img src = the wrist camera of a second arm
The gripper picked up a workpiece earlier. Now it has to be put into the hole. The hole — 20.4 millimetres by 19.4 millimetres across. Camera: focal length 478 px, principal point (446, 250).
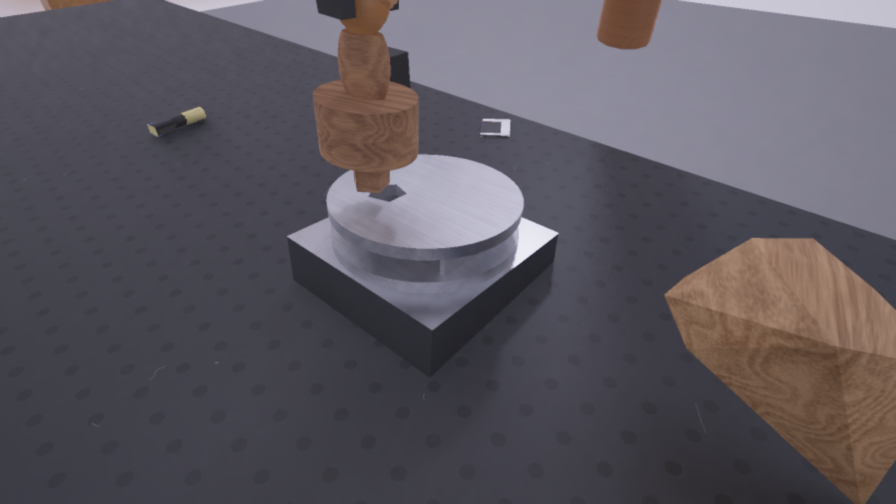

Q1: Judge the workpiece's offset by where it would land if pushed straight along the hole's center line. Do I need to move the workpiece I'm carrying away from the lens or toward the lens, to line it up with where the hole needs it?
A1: I need to move it away from the lens.
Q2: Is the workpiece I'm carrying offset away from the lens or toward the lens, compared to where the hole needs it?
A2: It's offset toward the lens.
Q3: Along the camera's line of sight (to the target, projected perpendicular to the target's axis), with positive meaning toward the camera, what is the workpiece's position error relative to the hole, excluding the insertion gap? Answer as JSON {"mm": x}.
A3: {"mm": 7.1}
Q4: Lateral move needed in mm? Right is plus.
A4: 7.8 mm
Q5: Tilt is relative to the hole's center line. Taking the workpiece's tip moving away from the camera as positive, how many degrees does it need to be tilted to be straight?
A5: -4°
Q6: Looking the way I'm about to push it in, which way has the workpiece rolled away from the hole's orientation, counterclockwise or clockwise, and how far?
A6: Counterclockwise, 20°.
